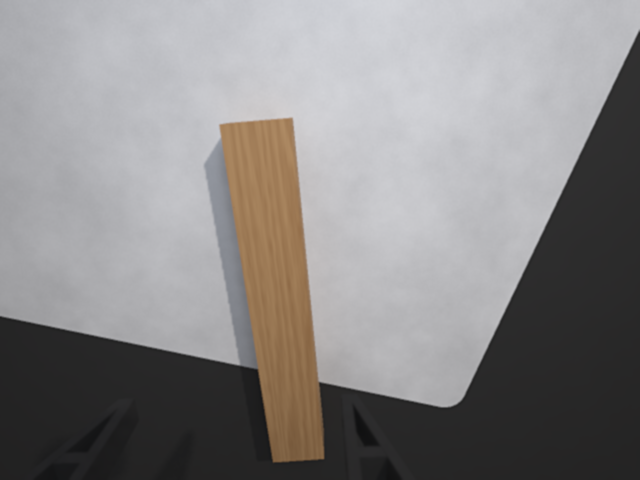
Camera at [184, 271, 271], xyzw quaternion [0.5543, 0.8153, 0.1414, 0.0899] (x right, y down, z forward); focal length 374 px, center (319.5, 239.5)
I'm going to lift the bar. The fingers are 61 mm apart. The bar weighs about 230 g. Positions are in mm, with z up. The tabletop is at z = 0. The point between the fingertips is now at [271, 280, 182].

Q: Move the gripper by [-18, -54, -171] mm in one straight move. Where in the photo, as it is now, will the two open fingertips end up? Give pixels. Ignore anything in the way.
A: [177, 182] and [264, 180]

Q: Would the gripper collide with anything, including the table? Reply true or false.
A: true
